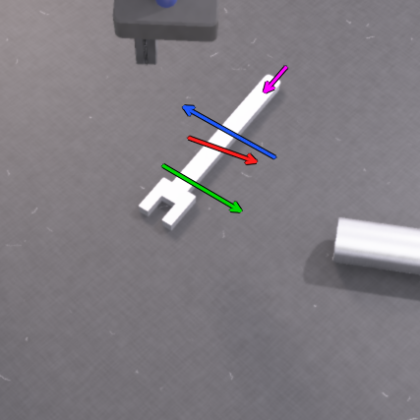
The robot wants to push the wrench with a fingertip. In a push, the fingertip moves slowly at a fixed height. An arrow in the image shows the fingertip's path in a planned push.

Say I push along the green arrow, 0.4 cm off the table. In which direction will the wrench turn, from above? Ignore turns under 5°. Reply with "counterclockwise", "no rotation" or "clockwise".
counterclockwise
